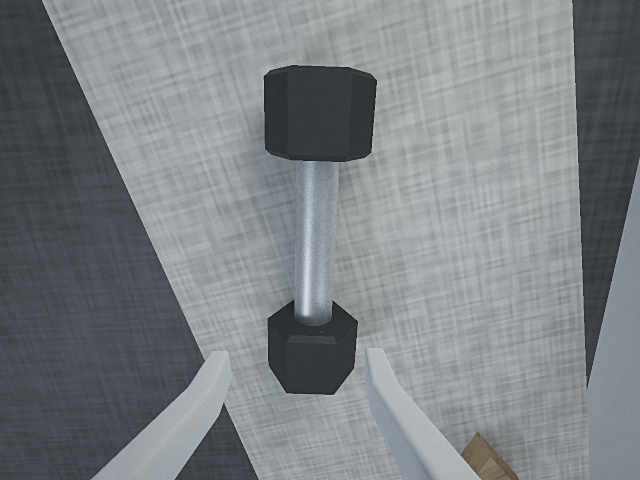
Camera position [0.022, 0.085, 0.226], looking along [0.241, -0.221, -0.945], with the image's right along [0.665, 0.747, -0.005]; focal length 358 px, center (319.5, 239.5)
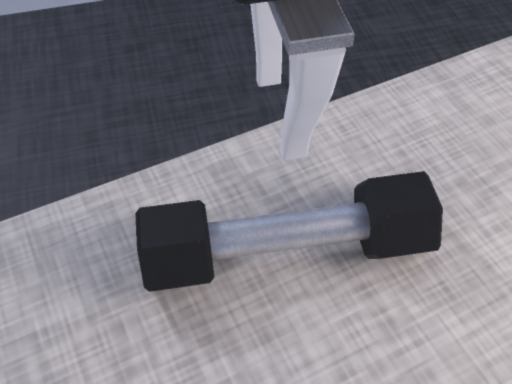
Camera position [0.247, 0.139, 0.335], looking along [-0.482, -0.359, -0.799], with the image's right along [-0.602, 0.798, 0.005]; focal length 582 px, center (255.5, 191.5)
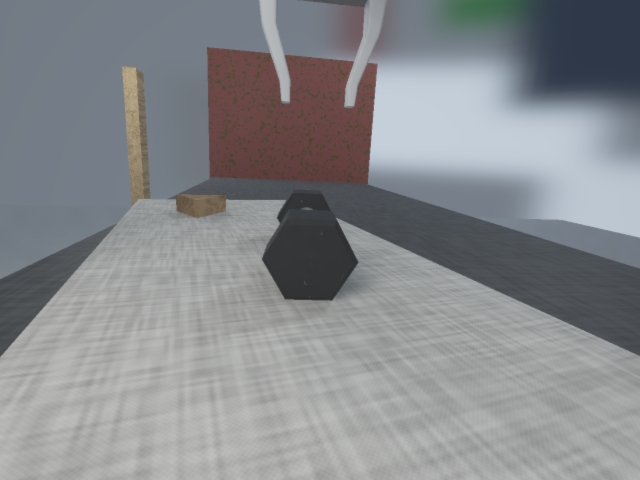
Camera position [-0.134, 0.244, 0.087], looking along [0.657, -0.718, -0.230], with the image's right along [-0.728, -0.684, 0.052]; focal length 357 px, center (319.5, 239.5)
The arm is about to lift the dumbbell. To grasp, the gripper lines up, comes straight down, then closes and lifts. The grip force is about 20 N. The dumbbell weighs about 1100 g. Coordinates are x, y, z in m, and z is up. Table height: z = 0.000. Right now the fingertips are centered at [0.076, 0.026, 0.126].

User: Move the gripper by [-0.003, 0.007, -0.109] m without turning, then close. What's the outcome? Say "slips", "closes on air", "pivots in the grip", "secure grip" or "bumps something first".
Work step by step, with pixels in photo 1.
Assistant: Open fingertips: [277, 240] and [350, 239]
Their height above the table: 0.017 m
Way in: clear.
The fingers overlap it by 0.020 m from their tips.
Width at the pads: 0.024 m
Once gripped, the pads press on it head-on.
Weight: about 1100 g
Center of mass: [315, 242], 0.001 m horizontally from the middle of where it's gripped
The pads can hold that.
Answer: secure grip
